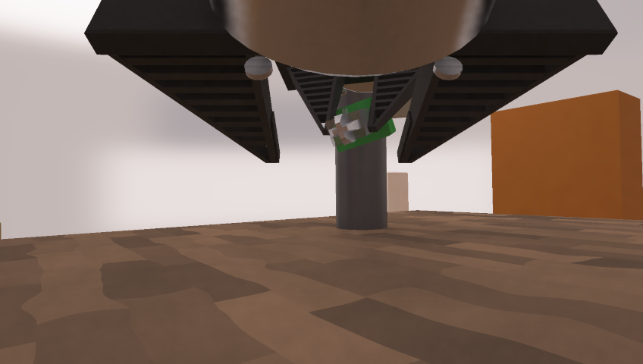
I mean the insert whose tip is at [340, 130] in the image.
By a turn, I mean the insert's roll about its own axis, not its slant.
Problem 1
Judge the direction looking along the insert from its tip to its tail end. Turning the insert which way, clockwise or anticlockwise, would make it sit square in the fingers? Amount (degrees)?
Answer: clockwise, 15.0°
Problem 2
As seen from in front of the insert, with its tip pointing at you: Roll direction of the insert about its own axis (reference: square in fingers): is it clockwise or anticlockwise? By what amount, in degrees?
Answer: anticlockwise, 15.0°
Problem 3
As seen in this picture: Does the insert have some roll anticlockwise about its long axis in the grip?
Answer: yes
